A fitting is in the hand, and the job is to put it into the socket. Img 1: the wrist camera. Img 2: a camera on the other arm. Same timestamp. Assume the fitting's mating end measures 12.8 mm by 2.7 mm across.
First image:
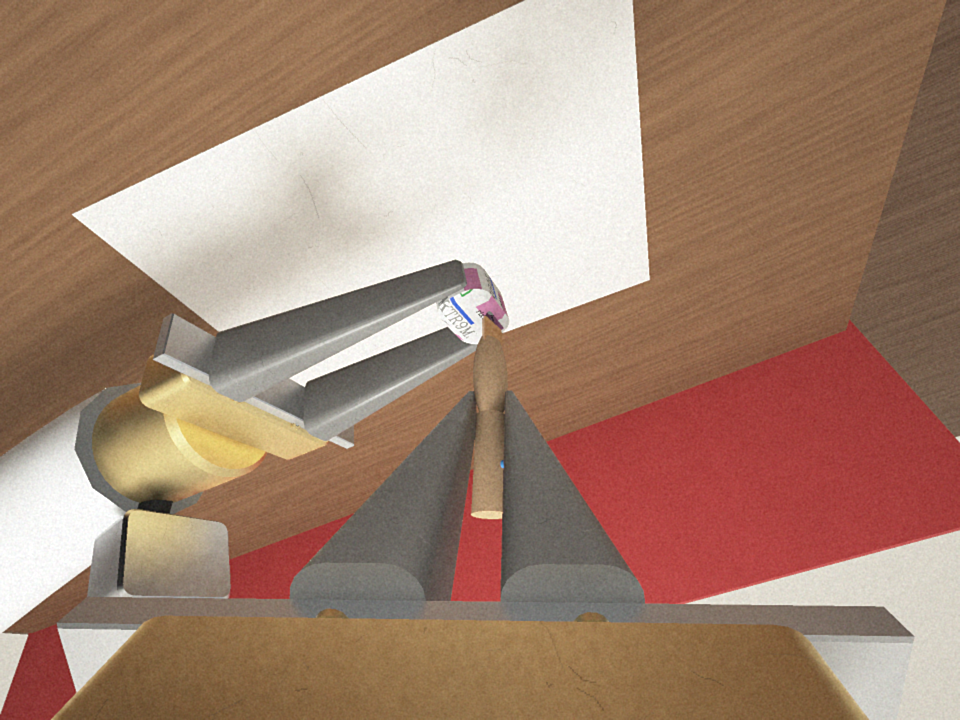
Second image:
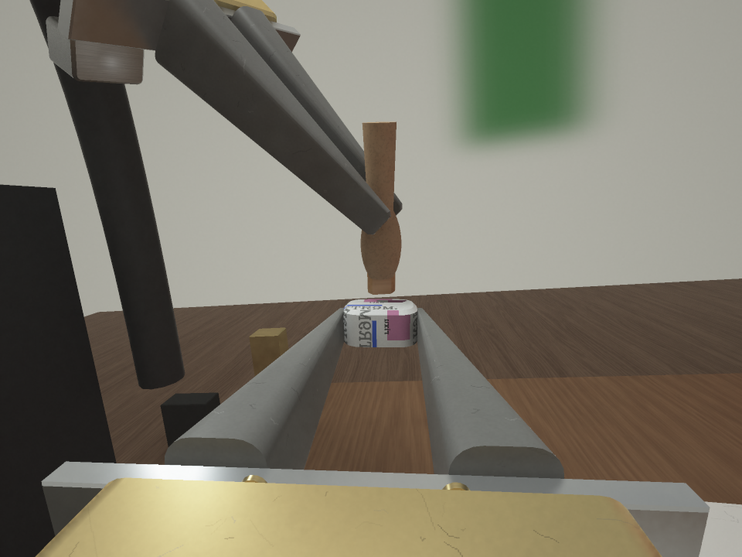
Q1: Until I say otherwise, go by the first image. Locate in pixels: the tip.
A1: (490, 323)
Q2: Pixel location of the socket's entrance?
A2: (492, 322)
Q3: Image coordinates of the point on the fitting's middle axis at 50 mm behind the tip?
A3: (490, 446)
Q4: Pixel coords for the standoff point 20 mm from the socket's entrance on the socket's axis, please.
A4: (503, 362)
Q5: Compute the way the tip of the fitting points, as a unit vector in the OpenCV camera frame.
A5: [0.01, -0.88, 0.48]
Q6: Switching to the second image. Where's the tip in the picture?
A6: (381, 293)
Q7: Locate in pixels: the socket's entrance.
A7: (391, 301)
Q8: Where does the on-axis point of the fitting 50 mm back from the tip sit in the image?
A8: (380, 182)
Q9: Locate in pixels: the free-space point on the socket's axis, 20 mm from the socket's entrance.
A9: (391, 258)
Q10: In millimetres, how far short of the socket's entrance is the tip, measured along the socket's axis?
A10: 3.9 mm
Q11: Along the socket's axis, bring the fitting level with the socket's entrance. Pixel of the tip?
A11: (381, 301)
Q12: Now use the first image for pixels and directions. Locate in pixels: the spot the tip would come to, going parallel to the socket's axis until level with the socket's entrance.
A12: (488, 316)
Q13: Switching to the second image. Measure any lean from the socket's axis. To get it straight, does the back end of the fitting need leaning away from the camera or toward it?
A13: Away from the camera
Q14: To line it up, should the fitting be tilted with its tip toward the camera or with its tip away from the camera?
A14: Tilt it 13° with its tip toward the camera.
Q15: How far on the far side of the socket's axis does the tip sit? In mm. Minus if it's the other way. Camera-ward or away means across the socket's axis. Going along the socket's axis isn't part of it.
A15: 0.3
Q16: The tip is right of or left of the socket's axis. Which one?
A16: left
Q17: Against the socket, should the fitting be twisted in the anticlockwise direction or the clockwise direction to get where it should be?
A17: clockwise
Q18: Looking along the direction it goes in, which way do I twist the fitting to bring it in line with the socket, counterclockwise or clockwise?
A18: Twist it 7° clockwise.
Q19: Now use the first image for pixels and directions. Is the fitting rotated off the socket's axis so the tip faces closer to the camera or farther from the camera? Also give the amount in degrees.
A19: closer, 4°
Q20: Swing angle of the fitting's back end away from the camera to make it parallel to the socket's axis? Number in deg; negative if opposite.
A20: -4
